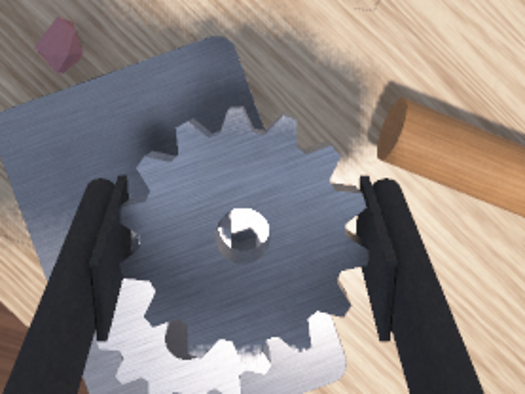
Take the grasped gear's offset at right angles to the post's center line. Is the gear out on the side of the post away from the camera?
No
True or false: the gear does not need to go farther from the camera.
False
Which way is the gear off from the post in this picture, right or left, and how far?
Right, 13 mm
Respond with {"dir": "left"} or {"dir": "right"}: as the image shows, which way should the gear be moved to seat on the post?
{"dir": "left"}
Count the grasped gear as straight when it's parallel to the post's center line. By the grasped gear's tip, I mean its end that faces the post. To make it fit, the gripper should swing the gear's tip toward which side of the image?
Left
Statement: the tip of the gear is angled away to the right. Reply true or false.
true
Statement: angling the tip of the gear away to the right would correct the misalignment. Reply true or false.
false
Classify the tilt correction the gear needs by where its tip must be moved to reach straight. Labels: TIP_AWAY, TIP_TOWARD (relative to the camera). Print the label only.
TIP_TOWARD
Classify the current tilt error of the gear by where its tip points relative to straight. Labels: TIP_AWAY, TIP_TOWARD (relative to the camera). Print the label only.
TIP_AWAY
